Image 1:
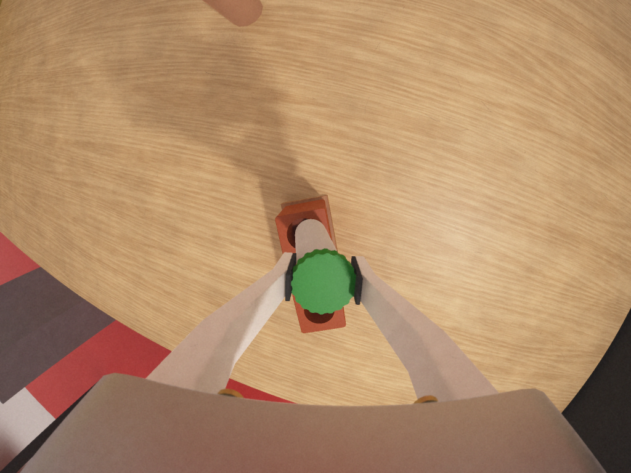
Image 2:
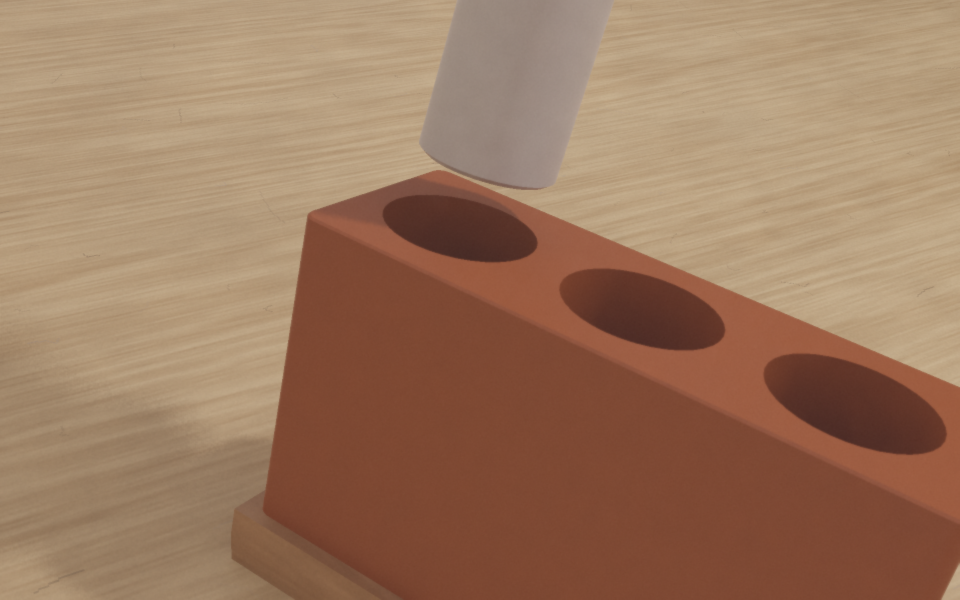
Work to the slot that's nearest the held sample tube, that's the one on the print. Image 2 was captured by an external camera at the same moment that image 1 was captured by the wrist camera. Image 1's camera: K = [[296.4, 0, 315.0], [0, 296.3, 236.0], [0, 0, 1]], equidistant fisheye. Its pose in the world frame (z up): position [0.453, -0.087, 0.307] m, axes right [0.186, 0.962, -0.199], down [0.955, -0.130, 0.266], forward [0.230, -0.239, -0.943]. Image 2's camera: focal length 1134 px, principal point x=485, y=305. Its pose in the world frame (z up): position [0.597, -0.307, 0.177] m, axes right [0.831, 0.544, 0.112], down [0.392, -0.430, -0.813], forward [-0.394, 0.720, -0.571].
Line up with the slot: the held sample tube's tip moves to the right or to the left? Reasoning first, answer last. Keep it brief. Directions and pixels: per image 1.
Tip at x=310, y=234, slot at x=303, y=234
Gap along the axis ≈ 10.0 mm
Pushed straight in, it lands at x=311, y=231
Its miss has a component of 7.9 px to the right
Scale that way ≈ 1.18 px/mm
Offset = 7.9 / 1.18 = 6.7 mm
Final answer: Left

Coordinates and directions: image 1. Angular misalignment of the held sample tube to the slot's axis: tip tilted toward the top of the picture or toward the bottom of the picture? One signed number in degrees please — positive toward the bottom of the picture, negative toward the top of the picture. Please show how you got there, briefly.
Tip at x=310, y=234
50 mm back along its center line: x=315, y=252
If it were straight, that would be at x=307, y=252
The difference has a component of 0.3 px toward the bottom of the picture
At about 1.47 px/mm, that's 0.3 / 1.47 = 0.2 mm
Its tail end leans asin(0.2 / 50) = 0° that way
Final answer: 0

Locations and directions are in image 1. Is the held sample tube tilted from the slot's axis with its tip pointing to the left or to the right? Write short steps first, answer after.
Tip at x=310, y=234
50 mm back along its center line: x=315, y=252
If it were straight, that would be at x=307, y=252
The difference has a component of 7.9 px to the right
At about 1.53 px/mm, that's 7.9 / 1.53 = 5.2 mm
Its tail end leans asin(5.2 / 50) = 6° that way, so its tip points to the left
Final answer: Left

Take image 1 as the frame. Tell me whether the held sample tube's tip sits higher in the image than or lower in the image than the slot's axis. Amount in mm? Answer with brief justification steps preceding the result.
Tip at x=310, y=234, slot at x=303, y=234
Gap along the axis ≈ 10.0 mm
Pushed straight in, it lands at x=311, y=231
Its miss has a component of 3.0 px toward the top of the picture
Scale that way ≈ 1.15 px/mm
Offset = 3.0 / 1.15 = 2.6 mm
Final answer: Higher, 2.6 mm
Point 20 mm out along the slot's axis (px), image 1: x=301, y=240
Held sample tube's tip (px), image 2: x=486, y=165
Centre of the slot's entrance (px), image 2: x=460, y=226
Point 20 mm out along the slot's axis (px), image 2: x=483, y=121
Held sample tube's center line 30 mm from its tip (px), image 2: x=534, y=2
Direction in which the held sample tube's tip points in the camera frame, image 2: [-0.28, 0.89, 0.36]
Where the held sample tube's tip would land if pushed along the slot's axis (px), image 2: x=475, y=215

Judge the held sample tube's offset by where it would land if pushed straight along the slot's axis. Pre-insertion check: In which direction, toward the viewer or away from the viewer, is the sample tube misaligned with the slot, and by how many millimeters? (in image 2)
Away from the viewer, 6.9 mm

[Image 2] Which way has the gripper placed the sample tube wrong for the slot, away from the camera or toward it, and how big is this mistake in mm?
Away from the camera, 6.9 mm.
